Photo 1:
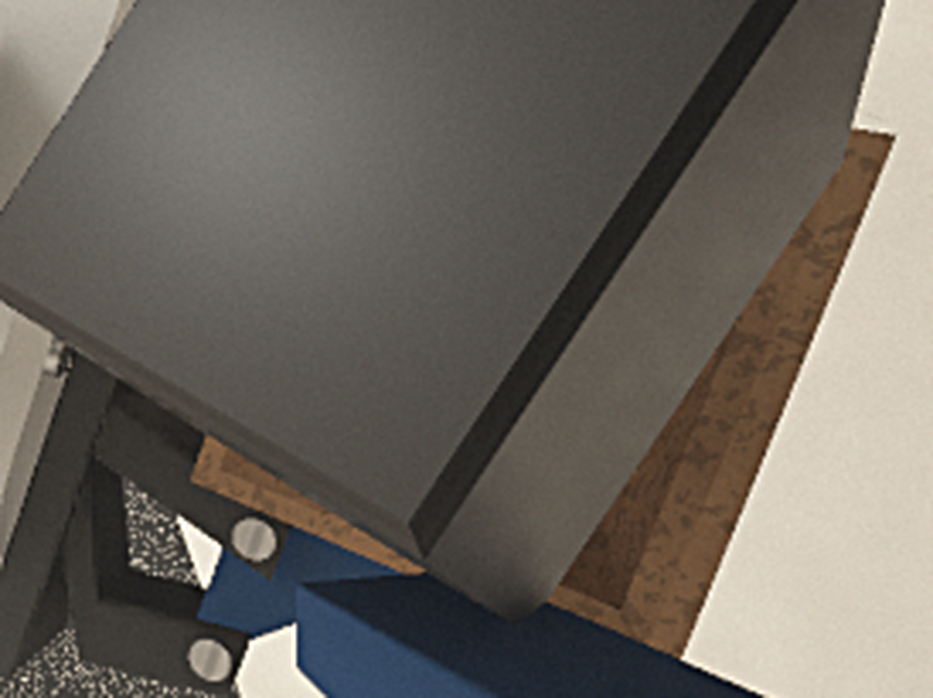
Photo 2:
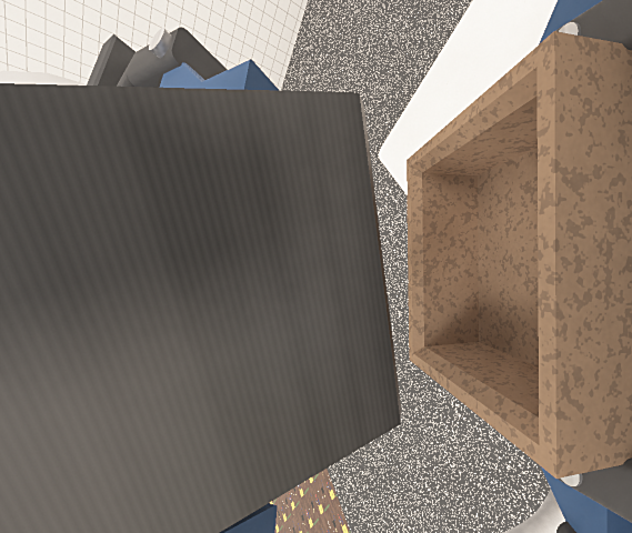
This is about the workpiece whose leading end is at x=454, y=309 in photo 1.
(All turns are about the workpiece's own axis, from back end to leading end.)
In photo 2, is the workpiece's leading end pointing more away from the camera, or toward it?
Away

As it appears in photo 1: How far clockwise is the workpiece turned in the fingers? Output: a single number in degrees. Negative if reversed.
25

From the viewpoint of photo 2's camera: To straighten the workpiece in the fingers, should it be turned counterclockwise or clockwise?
Counterclockwise
